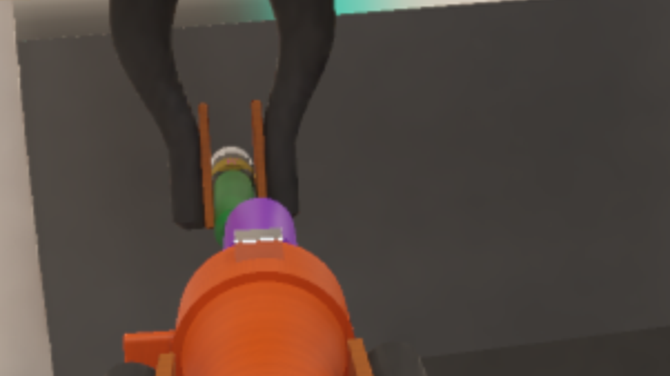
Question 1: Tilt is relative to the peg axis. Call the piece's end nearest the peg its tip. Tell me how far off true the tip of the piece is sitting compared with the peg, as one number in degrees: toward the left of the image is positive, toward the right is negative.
-2°

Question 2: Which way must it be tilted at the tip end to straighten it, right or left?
left

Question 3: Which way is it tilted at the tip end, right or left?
right

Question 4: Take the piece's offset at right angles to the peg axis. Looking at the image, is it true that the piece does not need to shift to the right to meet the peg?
Yes

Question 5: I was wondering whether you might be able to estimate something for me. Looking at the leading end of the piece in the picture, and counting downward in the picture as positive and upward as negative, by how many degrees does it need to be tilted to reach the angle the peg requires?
+5°
